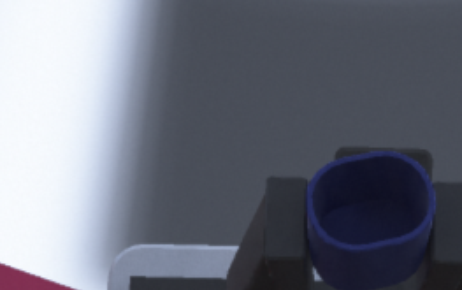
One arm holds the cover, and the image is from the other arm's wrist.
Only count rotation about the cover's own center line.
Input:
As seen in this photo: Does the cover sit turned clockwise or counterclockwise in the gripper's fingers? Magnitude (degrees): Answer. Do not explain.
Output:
15.0° counterclockwise

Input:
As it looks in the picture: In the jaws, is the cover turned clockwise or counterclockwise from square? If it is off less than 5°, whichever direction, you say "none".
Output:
counterclockwise

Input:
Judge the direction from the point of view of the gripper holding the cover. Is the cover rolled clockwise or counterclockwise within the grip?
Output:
clockwise

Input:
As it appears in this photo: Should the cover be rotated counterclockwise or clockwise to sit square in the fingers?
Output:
clockwise
